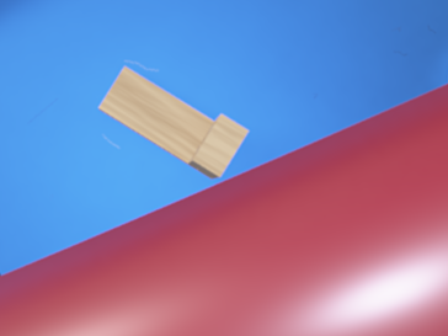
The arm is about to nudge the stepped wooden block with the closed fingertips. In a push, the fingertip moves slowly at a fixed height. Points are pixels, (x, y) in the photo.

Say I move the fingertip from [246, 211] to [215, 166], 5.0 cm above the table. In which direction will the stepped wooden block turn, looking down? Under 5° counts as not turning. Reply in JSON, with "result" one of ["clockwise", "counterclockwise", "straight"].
{"result": "straight"}
